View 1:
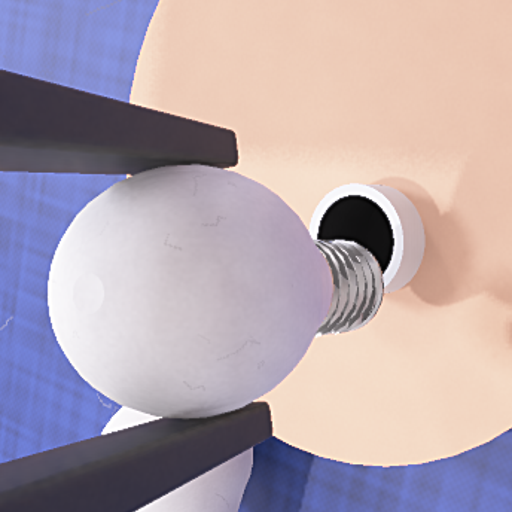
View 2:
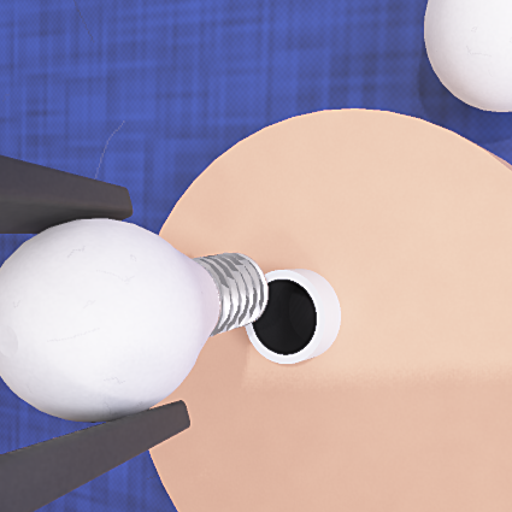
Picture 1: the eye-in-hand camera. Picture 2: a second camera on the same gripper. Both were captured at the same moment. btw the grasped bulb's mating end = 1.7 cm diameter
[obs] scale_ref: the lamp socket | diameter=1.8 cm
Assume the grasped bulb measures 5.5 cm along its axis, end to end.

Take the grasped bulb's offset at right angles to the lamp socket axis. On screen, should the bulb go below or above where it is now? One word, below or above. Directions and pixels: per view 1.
above
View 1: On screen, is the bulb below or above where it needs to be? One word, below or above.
below
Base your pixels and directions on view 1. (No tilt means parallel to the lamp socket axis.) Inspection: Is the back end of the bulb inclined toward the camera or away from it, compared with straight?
The back end is inclined 4° toward the camera.
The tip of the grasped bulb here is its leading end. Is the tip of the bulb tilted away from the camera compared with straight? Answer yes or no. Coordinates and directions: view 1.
yes
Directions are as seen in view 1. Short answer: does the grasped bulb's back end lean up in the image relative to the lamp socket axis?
Yes
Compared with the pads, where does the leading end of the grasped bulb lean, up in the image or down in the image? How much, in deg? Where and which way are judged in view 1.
Down, 4°
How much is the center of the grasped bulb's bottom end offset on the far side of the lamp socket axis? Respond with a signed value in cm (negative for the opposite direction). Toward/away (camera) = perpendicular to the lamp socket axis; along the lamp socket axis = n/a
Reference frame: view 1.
-0.35
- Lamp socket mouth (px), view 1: (354, 241)
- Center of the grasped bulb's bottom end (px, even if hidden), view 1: (345, 286)
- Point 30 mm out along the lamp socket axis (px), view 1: (243, 248)
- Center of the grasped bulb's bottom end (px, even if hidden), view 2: (239, 288)
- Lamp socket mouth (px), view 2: (283, 317)
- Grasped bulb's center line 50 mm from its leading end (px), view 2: (37, 334)
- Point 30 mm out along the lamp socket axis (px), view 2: (199, 331)
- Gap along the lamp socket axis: 0.90 cm
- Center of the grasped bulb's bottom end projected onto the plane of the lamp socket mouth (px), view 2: (262, 286)
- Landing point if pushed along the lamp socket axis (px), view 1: (374, 282)
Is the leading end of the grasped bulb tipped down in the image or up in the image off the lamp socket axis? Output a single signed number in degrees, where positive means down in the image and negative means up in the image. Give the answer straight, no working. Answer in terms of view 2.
-5
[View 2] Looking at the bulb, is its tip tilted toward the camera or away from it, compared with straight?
toward
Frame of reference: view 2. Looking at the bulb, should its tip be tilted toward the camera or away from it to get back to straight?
away
